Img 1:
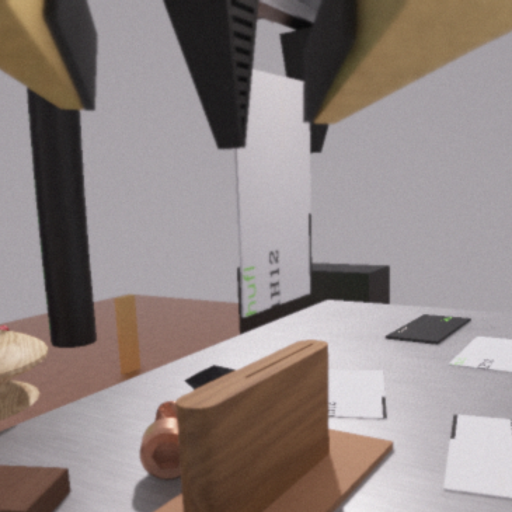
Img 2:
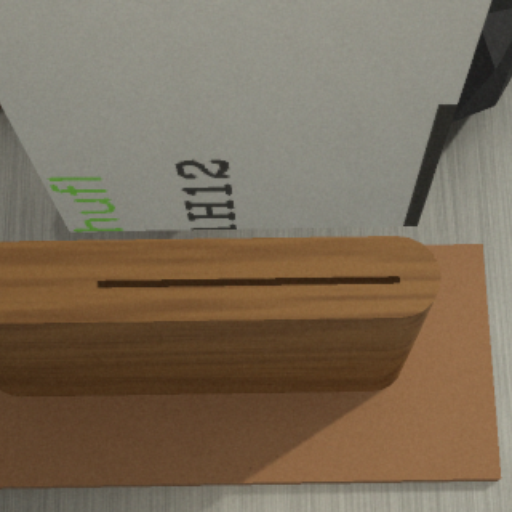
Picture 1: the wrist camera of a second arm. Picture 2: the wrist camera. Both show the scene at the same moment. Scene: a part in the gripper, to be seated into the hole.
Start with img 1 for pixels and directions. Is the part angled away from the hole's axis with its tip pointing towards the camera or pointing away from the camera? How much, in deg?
0°

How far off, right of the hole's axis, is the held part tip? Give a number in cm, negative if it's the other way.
0.00

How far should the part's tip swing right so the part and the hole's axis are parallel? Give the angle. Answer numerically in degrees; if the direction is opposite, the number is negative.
0
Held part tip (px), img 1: (280, 303)
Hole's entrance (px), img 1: (282, 359)
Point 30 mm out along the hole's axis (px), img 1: (280, 286)
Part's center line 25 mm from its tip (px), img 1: (278, 241)
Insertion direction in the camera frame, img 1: [0.04, 0.97, 0.22]
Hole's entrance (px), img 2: (248, 282)
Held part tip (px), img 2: (243, 226)
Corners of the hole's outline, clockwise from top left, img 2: (102, 280), (394, 276), (394, 283), (102, 287)
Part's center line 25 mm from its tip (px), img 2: (235, 144)
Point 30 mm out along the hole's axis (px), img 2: (241, 207)
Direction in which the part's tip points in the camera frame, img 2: [0.00, 0.26, 0.97]
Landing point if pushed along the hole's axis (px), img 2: (248, 281)
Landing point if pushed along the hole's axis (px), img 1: (281, 359)
